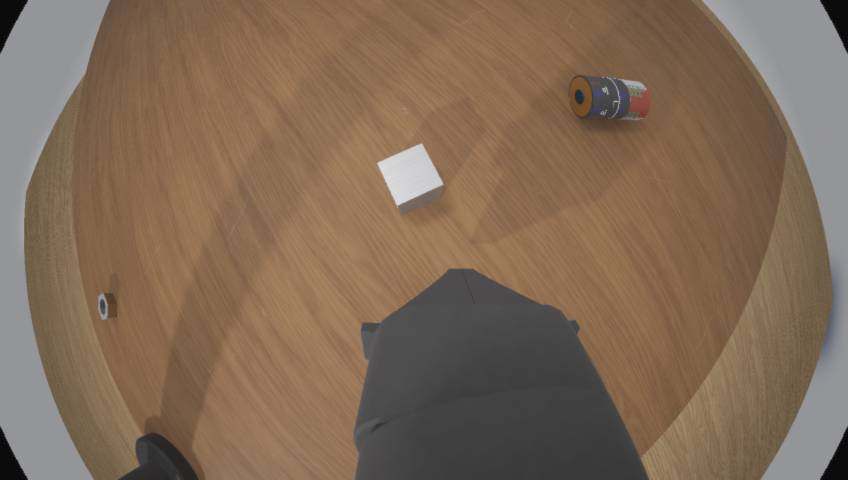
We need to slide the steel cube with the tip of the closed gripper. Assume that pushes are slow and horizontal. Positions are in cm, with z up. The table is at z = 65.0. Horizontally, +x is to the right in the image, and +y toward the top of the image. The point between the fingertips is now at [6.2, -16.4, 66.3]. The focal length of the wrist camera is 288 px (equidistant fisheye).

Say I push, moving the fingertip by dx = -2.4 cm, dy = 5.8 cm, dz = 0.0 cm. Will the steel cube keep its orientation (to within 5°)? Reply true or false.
false

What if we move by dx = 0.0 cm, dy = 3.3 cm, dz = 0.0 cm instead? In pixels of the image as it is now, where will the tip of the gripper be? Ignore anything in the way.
[459, 213]

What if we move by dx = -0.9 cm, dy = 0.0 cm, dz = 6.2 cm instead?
[456, 270]

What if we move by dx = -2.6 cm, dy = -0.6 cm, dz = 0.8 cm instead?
[414, 283]

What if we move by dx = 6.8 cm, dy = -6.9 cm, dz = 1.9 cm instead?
[579, 389]
